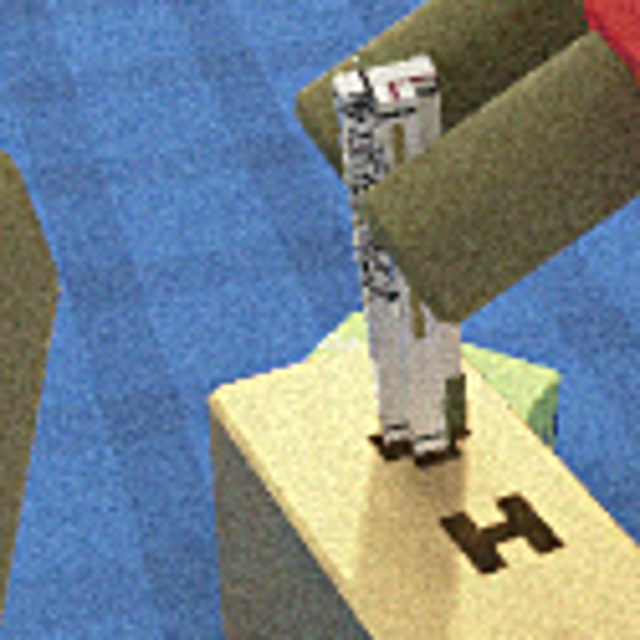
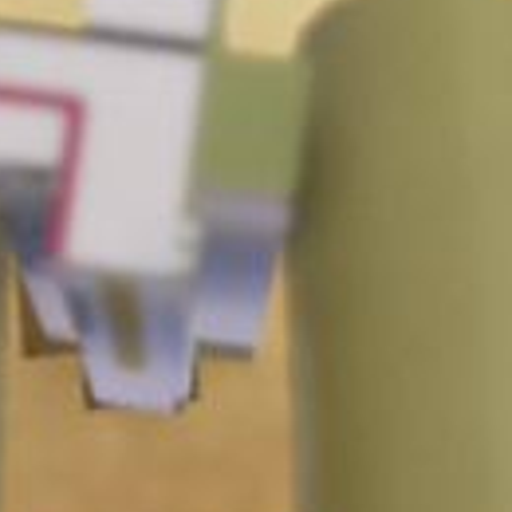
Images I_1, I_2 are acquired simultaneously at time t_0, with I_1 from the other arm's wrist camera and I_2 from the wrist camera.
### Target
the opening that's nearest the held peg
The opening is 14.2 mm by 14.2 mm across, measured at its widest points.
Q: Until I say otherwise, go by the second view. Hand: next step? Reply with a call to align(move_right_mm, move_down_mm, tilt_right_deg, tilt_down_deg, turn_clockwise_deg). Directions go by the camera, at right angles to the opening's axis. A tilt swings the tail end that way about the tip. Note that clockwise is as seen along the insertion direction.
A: align(-1.4, -1.0, 4, 7, -14)
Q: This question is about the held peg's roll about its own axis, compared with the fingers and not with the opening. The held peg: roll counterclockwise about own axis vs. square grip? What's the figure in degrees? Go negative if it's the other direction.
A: -8.0
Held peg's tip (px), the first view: (423, 421)
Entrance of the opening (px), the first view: (420, 435)
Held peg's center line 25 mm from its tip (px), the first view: (408, 288)
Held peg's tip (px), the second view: (155, 306)
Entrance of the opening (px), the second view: (131, 290)
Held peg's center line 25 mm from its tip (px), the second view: (151, 244)
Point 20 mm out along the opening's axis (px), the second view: (150, 284)
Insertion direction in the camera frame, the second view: [-0.06, 0.09, 0.99]
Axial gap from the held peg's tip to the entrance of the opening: 1.4 mm
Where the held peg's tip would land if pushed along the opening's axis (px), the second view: (154, 306)
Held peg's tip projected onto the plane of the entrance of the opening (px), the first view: (423, 428)
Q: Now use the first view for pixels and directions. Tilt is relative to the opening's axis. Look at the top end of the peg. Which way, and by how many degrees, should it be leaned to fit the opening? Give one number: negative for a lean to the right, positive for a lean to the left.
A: -4.9°
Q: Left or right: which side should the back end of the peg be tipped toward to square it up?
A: Right
